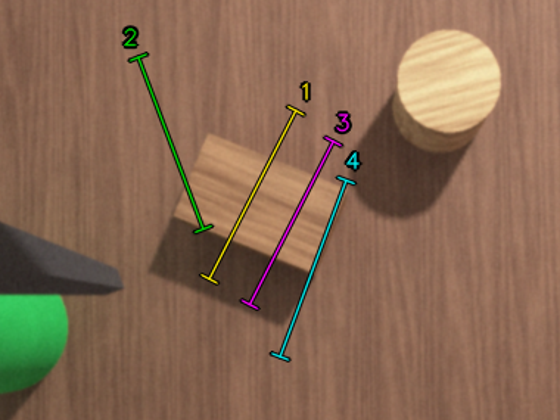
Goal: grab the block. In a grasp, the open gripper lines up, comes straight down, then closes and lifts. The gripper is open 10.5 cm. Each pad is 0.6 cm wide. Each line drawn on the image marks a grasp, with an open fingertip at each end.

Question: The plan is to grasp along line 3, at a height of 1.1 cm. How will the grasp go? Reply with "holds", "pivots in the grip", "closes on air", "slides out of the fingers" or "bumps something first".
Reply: holds
